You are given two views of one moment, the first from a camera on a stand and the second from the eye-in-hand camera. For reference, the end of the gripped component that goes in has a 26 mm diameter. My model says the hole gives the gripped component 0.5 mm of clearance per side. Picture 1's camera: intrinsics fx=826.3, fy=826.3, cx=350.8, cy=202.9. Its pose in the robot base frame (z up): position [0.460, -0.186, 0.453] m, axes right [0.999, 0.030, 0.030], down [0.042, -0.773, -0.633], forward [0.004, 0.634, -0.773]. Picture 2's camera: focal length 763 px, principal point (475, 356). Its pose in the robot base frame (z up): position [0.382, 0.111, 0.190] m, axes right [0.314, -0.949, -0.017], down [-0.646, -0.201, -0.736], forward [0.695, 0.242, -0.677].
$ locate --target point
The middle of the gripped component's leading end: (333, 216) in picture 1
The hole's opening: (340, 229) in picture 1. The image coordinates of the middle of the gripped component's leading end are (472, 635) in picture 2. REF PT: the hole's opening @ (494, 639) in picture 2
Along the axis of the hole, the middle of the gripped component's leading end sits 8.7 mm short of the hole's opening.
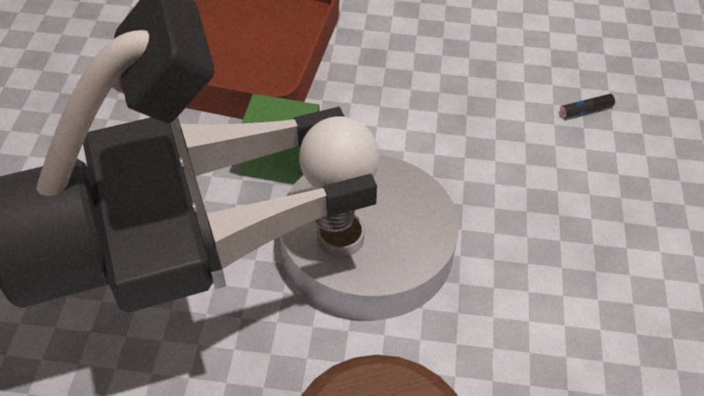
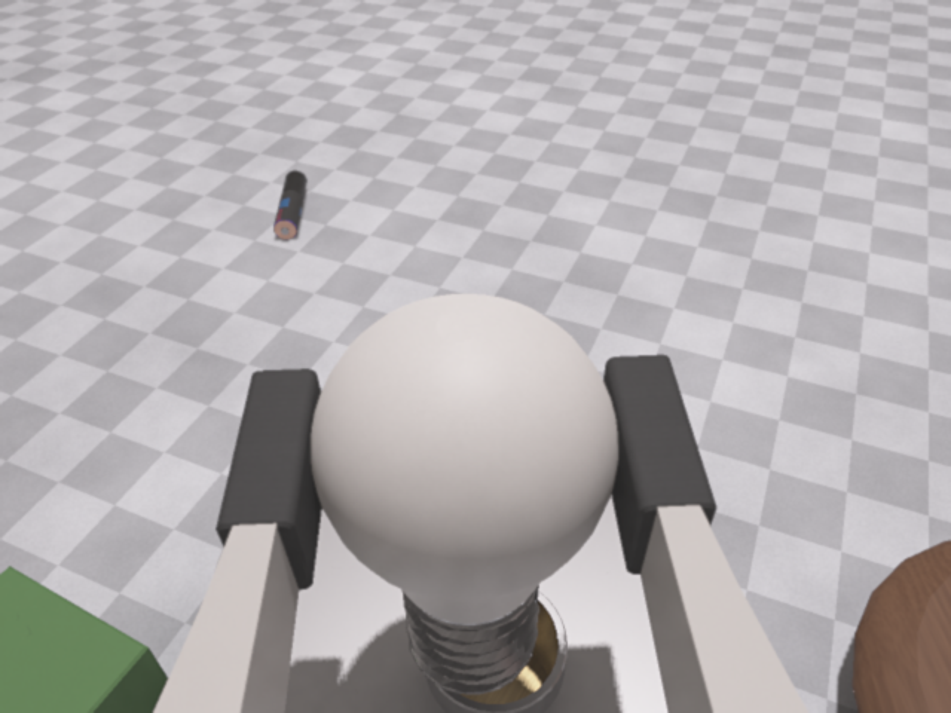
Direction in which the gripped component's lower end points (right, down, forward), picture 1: [-0.07, 0.64, 0.76]
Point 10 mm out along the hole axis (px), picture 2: (494, 615)
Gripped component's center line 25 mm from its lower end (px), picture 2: (469, 560)
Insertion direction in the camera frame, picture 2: [0.02, 0.74, 0.68]
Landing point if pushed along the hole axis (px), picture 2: (473, 655)
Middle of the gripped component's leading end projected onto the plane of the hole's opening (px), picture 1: (333, 225)
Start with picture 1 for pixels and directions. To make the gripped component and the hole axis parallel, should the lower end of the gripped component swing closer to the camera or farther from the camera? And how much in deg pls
1 deg farther
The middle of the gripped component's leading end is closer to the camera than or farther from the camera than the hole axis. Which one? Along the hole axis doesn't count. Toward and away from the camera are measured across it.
Farther
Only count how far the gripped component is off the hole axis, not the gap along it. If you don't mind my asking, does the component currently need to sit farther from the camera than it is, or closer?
closer
